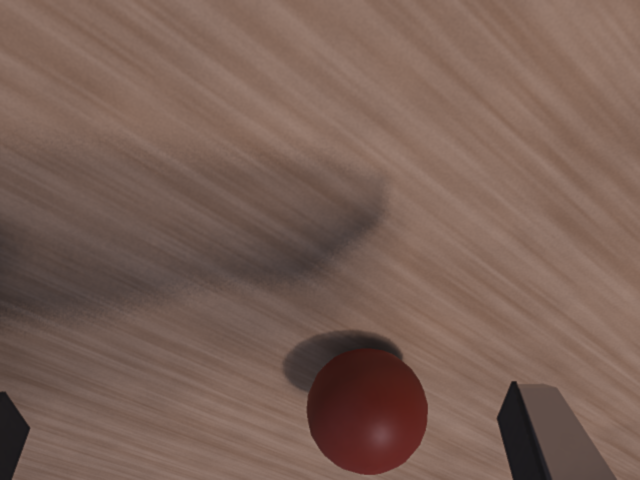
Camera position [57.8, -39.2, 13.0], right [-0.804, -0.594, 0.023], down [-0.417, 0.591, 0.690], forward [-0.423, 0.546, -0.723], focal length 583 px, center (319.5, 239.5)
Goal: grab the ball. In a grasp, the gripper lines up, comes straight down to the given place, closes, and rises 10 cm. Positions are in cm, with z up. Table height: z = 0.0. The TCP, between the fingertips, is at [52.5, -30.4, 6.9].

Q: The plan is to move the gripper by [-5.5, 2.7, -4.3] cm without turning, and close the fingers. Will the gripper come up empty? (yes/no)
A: yes
